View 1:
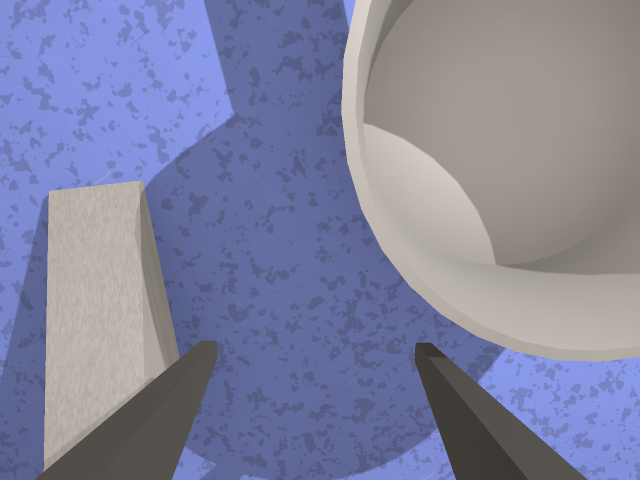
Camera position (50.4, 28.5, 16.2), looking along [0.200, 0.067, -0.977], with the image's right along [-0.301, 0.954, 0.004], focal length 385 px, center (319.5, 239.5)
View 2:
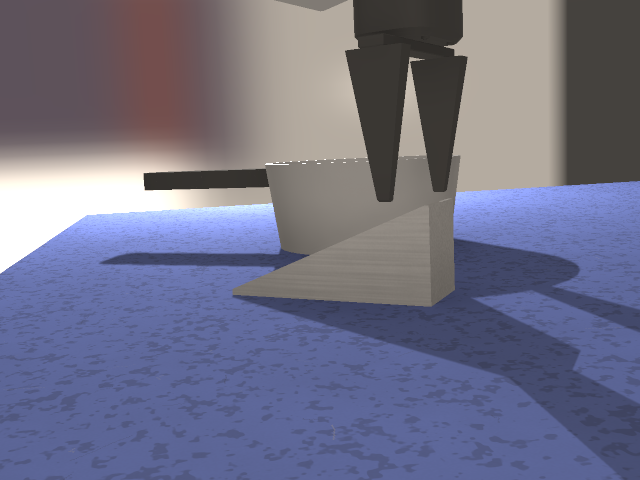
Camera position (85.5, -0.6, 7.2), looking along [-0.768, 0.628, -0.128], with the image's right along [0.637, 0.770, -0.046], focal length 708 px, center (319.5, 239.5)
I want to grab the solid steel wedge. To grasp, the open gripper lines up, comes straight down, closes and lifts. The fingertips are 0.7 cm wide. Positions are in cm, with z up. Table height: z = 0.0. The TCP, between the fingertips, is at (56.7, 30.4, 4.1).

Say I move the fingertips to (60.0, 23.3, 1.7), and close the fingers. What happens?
It's held firmly, and lifts cleanly.

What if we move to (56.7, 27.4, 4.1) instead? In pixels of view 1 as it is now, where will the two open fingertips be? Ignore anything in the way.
(131, 324) and (332, 326)
